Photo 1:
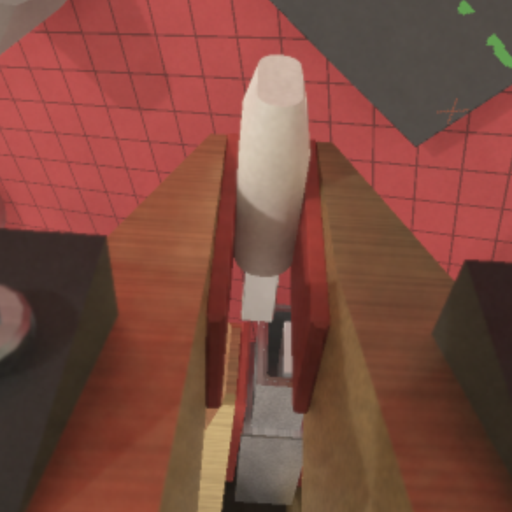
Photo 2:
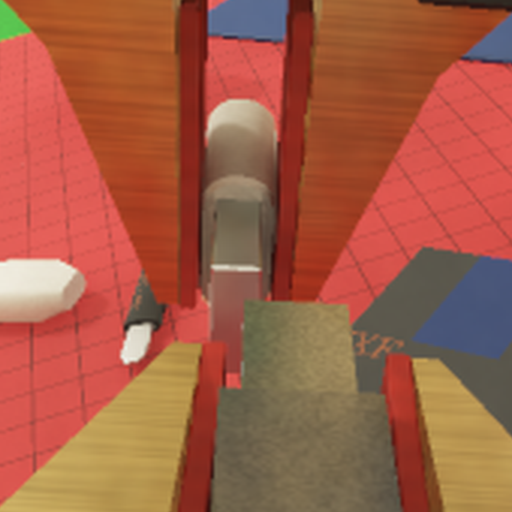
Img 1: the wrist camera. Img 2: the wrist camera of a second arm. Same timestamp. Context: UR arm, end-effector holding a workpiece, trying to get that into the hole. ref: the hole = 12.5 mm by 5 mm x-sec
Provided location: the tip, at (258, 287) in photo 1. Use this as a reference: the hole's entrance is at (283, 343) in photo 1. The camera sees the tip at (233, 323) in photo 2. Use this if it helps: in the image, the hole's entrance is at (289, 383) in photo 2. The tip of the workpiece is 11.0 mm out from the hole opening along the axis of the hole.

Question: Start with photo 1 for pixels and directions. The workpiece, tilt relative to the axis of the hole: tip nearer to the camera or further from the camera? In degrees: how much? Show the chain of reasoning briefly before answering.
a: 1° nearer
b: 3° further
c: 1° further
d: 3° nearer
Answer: Tip at (258, 287)
30 mm back along its center line: (275, 122)
If it were straight, that would be at (276, 114)
The difference has a component of 7.3 px nearer to the camera
At about 4.92 px/mm, that's 7.3 / 4.92 = 1.5 mm
Its tail end leans asin(1.5 / 30) = 3° that way, so its tip points further from the camera
=> b
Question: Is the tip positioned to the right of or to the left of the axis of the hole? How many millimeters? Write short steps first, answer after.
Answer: Tip at (258, 287), hole at (283, 343)
Gap along the axis ≈ 11.0 mm
Pushed straight in, it lands at (253, 332)
Its miss has a component of 31.1 px to the left
Scale that way ≈ 6.25 px/mm
Offset = 31.1 / 6.25 = 5.0 mm
=> Left, 5.0 mm
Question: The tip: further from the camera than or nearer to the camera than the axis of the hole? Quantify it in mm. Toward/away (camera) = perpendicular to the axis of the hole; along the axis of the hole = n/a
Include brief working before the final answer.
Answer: Photo 1: tip at (258, 287), hole at (283, 343)
Photo 2: tip at (233, 323), hole at (289, 383)
Let g be the gap along the axis, d the offset away from photo 1's camera, and s the offset to the right in photo 1
s ≈ -5.0 mm
In photo 1 it looks 7.2 mm out along the axis: 0.58 g + 0.81 d + 0.04 s = 7.2
In photo 2 it looks 5.5 mm out along the axis: 0.6 g - 0.8 d = 5.5
Solving: g = 10.9 mm, d = 1.3 mm
=> Further, 1.3 mm
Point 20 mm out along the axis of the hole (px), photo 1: (297, 256)
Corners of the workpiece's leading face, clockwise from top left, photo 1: (244, 255), (273, 257), (272, 322), (240, 320)
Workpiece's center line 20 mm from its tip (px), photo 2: (238, 211)
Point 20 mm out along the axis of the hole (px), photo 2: (286, 260)
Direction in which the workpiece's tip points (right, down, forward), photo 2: [0.02, 0.71, -0.71]
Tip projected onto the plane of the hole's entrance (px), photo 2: (230, 396)
